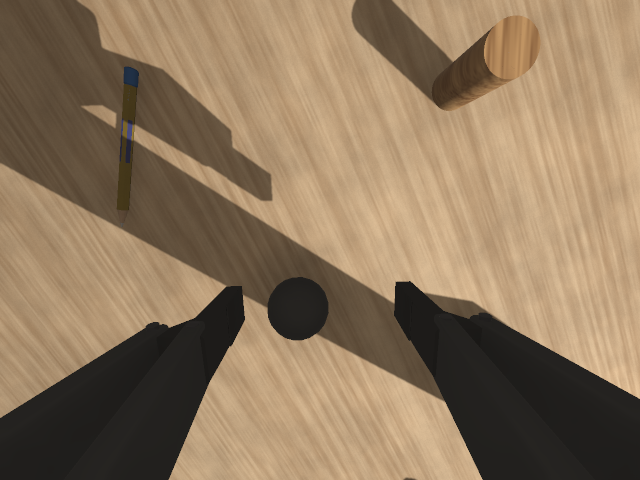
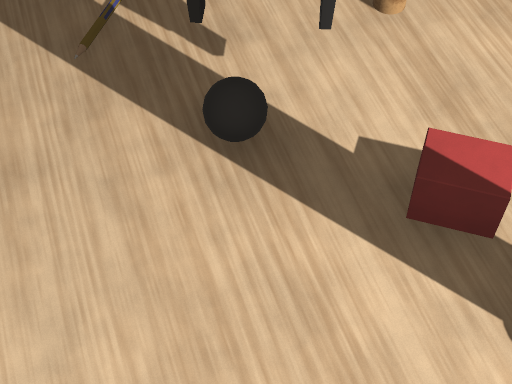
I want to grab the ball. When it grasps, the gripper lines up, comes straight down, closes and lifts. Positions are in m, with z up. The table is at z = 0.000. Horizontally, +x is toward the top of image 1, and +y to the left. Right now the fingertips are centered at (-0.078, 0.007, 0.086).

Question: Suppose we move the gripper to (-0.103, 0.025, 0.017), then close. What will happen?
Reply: It's held firmly, and lifts cleanly.

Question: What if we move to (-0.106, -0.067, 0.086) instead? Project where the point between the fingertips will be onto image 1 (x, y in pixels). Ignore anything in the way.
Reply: (445, 344)

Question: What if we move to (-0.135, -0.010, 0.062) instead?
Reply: (343, 361)

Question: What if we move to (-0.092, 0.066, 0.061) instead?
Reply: (229, 304)

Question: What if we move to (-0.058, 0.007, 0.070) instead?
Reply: (318, 257)

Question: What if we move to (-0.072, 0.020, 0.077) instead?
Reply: (297, 284)

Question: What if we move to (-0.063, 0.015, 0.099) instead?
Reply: (303, 283)

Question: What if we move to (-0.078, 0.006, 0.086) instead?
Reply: (320, 301)

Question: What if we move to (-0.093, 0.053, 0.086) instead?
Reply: (237, 325)
